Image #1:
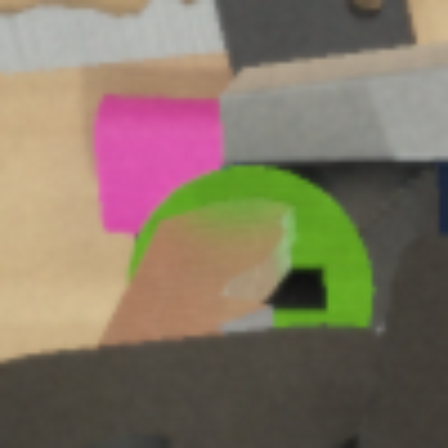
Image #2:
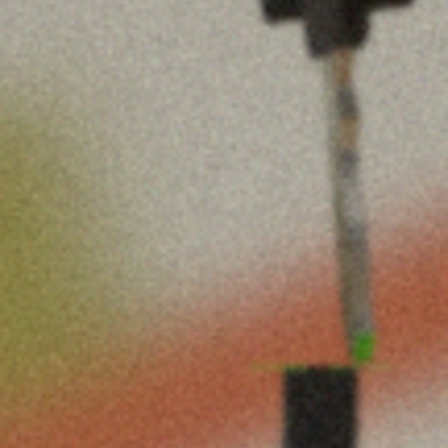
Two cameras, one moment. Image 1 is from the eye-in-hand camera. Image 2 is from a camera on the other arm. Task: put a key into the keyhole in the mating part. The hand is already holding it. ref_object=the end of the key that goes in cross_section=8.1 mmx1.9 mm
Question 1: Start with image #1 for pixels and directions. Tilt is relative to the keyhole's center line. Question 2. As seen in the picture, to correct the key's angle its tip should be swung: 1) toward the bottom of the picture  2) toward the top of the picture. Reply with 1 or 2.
1
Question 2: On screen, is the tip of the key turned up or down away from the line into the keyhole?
up
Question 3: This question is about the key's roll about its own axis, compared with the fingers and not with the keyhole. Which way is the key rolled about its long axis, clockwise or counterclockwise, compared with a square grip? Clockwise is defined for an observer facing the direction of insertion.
Counterclockwise
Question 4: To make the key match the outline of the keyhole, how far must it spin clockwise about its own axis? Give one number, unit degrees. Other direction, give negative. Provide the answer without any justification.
5
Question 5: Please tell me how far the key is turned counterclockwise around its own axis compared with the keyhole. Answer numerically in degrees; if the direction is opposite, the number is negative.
5
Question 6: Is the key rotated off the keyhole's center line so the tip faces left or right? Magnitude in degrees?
5 degrees left
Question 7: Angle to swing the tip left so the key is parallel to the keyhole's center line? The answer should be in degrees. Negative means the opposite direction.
-5
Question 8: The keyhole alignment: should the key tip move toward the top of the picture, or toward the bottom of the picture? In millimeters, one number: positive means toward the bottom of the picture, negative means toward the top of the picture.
4.3
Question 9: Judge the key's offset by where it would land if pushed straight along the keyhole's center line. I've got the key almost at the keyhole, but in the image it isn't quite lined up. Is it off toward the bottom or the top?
top
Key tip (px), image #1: (241, 215)
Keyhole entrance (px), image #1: (249, 289)
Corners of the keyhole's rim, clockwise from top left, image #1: (172, 267), (325, 266), (326, 311), (174, 311)
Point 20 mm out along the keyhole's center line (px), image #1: (170, 356)
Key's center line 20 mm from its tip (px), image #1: (199, 315)
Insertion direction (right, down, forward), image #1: [0.12, -0.08, 0.99]
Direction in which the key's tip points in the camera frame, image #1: [0.03, -0.18, 0.98]
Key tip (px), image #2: (361, 360)
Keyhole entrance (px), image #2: (318, 366)
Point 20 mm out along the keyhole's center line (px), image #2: (321, 157)
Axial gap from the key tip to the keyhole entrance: 0.5 mm
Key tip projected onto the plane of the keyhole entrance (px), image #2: (361, 366)
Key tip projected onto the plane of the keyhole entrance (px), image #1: (243, 214)
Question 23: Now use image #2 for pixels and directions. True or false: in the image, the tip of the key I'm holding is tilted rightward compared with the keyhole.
True
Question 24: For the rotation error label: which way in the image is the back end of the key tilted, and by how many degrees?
Left, 6°
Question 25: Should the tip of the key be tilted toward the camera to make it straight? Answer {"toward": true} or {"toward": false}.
{"toward": true}
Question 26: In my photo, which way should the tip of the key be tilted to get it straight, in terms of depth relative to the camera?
Toward the camera
